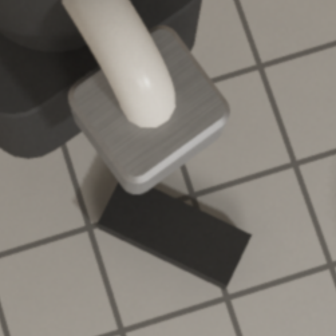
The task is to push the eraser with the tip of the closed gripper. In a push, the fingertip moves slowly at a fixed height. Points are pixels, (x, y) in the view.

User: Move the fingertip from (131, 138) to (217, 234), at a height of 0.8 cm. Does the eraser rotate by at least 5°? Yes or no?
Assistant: Yes
